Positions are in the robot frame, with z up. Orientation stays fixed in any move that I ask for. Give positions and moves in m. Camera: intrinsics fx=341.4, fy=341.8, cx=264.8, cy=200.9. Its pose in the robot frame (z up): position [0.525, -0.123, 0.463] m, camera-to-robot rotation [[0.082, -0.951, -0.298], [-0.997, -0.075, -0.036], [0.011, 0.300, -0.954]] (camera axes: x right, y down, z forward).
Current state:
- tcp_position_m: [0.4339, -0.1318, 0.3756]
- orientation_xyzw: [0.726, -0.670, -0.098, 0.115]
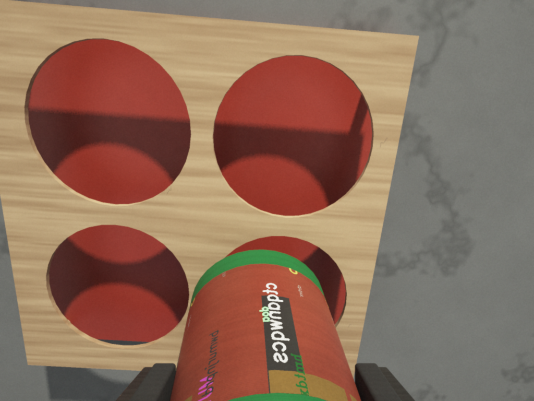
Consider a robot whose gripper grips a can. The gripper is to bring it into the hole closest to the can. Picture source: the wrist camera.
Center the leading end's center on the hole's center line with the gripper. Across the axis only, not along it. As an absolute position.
[0.4338, -0.1405, 0.3756]
